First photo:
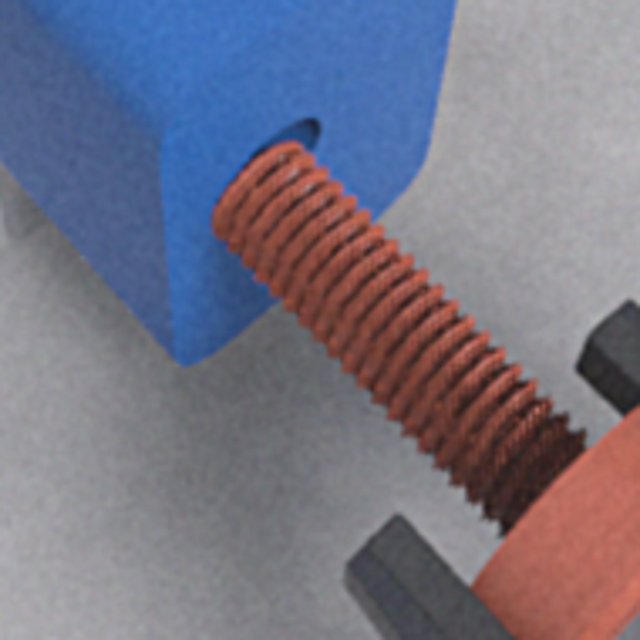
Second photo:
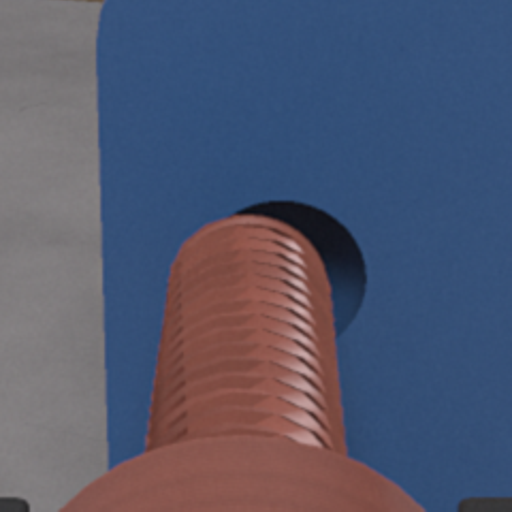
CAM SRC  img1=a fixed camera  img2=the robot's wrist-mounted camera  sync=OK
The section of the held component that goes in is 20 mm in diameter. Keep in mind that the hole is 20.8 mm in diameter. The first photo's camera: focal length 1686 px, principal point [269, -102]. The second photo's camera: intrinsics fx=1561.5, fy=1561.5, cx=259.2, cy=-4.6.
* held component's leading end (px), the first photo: [254, 185]
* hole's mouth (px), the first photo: [272, 167]
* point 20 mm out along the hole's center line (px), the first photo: [359, 255]
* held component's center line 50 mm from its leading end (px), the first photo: [483, 422]
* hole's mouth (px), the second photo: [280, 279]
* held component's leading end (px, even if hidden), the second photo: [248, 287]
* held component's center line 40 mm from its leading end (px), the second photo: [245, 471]
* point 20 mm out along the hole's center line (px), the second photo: [283, 360]
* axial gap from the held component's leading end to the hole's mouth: 0 mm
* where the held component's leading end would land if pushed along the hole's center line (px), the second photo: [248, 286]
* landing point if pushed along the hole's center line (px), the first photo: [253, 184]
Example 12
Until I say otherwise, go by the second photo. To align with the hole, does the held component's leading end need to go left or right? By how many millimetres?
right, 4 mm
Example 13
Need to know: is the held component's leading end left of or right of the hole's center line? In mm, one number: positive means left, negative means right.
4
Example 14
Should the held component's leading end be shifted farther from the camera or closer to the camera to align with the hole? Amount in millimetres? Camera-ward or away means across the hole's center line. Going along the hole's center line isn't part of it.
closer, 1 mm
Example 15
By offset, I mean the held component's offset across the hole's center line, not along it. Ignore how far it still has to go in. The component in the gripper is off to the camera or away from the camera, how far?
Away from the camera, 1 mm.
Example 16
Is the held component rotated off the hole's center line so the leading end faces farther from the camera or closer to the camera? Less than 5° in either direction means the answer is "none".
none
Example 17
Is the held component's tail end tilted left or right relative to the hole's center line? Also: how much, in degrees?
0°
